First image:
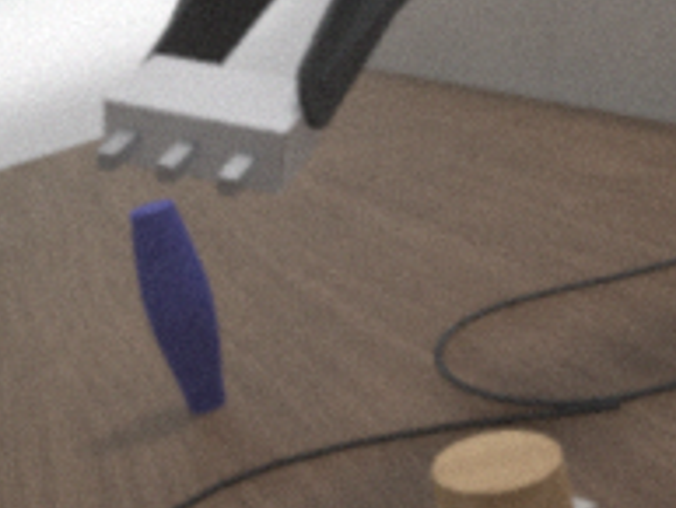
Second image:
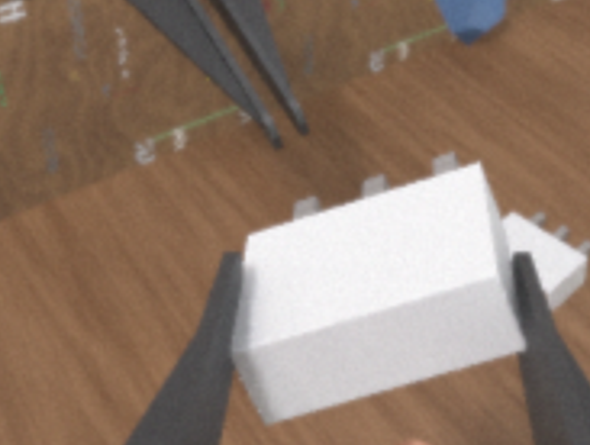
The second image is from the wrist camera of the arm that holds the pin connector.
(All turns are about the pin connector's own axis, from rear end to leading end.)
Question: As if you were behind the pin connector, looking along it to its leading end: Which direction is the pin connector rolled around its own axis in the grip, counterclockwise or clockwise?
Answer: Counterclockwise
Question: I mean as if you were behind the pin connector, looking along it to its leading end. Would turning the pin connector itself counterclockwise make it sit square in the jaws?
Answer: No
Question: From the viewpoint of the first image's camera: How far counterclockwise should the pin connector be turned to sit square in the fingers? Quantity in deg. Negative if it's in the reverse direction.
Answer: 20
